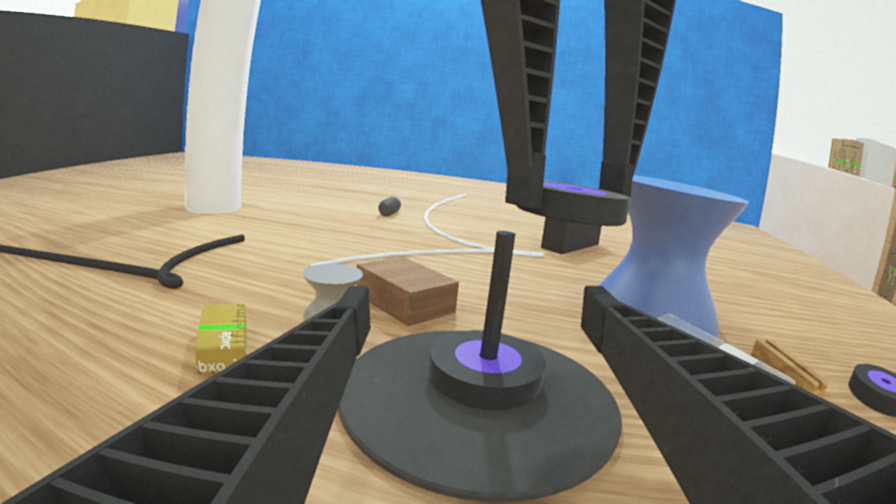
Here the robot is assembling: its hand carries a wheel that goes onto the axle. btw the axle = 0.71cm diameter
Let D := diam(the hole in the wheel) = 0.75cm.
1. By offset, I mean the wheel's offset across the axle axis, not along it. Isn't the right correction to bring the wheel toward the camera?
Yes
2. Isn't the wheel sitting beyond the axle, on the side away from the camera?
Yes
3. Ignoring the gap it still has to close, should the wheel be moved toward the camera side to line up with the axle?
Yes
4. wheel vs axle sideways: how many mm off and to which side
23.5 mm, right
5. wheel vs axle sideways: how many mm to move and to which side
23.5 mm, left
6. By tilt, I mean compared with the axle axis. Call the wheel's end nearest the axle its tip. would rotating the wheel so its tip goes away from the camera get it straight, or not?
yes
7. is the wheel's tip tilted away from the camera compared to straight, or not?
no
